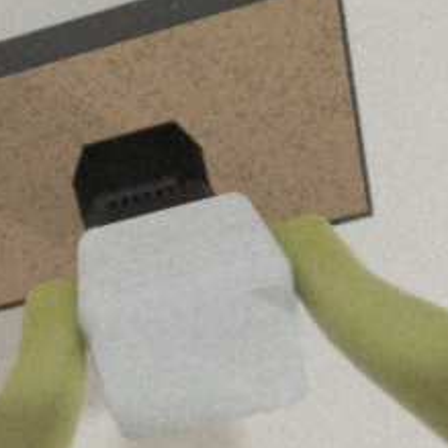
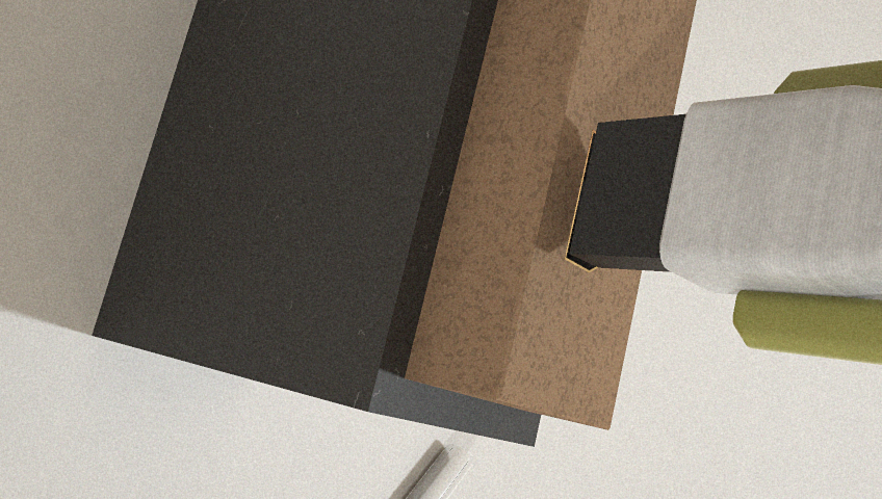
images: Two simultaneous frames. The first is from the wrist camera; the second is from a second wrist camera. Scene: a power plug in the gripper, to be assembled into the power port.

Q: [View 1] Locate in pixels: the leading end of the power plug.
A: (161, 226)
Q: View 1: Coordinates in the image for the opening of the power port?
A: (138, 173)
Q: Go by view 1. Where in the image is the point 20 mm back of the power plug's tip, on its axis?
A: (177, 281)
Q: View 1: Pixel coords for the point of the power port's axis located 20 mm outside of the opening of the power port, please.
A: (143, 196)
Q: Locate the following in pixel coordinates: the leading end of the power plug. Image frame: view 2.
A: (606, 200)
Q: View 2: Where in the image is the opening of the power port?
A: (598, 206)
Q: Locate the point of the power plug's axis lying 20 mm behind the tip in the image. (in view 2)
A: (736, 199)
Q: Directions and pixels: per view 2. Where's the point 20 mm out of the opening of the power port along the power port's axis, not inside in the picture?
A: (725, 212)
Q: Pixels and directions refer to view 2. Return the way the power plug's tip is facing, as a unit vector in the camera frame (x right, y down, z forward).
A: [-0.67, -0.03, 0.74]
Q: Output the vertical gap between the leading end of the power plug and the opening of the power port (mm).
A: 6
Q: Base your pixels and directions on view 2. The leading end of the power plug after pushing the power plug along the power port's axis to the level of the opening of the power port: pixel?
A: (572, 199)
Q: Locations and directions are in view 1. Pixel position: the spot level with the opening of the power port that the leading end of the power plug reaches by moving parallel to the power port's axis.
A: (158, 218)
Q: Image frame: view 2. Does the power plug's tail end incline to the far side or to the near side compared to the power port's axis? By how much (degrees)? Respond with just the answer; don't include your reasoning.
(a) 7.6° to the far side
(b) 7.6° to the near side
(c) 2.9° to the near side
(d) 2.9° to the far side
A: b
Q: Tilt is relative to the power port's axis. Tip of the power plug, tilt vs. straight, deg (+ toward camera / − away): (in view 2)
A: -7.6°
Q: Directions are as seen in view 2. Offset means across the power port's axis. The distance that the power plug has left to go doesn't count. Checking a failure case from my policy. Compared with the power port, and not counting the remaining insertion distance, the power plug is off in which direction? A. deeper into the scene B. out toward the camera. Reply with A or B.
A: B
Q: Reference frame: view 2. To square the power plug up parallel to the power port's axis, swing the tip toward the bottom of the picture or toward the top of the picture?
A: up
